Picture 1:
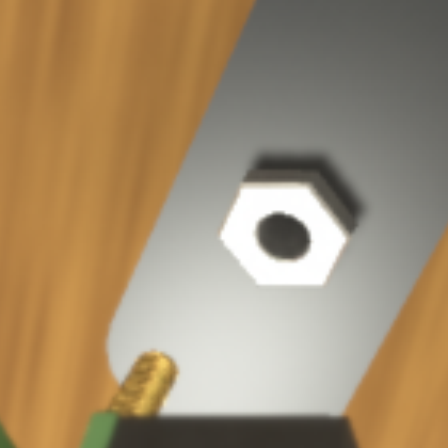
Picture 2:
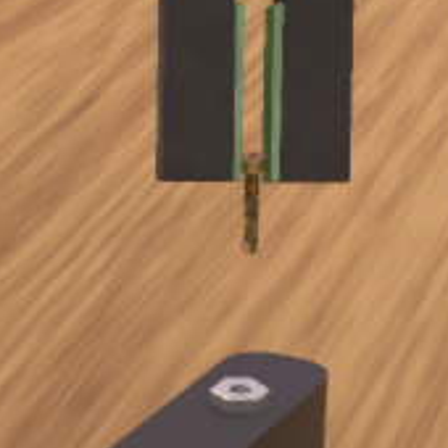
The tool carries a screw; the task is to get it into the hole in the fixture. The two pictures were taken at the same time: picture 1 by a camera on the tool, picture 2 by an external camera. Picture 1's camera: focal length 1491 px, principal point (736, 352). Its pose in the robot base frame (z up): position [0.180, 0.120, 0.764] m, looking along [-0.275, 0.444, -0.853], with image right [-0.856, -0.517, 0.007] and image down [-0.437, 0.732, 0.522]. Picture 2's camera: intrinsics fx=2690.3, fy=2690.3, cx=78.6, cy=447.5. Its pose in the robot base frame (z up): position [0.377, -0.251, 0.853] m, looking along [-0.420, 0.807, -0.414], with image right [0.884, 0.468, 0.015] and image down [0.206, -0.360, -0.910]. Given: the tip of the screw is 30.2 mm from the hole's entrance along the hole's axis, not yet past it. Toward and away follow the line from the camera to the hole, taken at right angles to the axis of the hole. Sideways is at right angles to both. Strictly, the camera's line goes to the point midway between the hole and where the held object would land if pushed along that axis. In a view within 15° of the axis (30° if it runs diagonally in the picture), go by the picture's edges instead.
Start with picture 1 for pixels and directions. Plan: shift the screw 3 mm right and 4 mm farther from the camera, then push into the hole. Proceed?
Yes. It's already straight, so go ahead.
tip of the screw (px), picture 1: (157, 368)
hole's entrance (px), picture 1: (282, 237)
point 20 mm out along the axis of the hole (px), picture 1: (216, 358)
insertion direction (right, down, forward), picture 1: [-0.01, -0.52, 0.85]
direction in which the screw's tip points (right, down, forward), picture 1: [-0.03, -0.53, 0.85]
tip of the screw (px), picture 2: (250, 252)
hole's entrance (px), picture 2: (240, 388)
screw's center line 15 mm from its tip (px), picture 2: (252, 175)
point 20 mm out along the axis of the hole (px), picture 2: (244, 292)
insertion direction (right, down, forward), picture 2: [-0.02, 0.91, 0.41]
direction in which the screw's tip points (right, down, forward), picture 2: [0.01, 0.91, 0.41]
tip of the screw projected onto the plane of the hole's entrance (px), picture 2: (243, 399)
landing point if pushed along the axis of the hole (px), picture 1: (271, 180)
